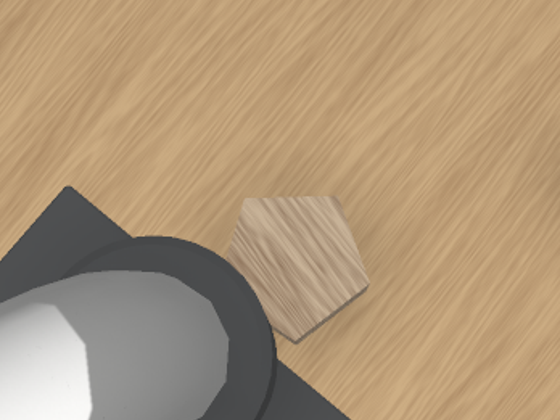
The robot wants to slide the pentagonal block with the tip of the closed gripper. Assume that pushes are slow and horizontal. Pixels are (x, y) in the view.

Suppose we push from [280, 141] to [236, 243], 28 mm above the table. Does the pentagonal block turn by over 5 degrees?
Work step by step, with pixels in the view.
In the view, it goes mostly down.
The center of mass is at [293, 265].
The push's line passes left of the center of mass.
Pushing down, left of the center of mass, turns it counterclockwise.
Answer: Yes.
